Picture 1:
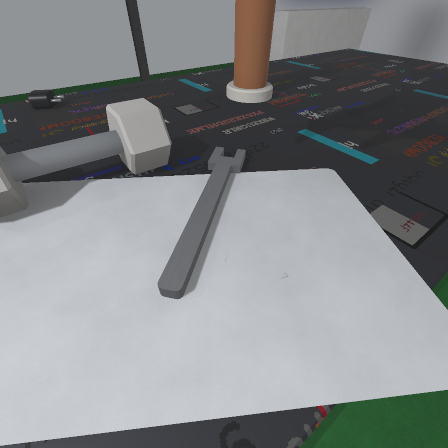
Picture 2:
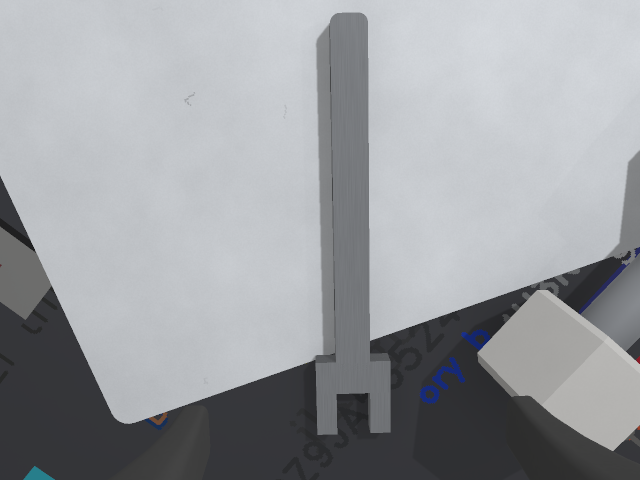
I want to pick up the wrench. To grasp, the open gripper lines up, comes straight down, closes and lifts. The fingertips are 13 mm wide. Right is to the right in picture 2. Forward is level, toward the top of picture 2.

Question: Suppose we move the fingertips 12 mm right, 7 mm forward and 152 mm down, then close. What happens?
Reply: It's held firmly, and lifts cleanly.
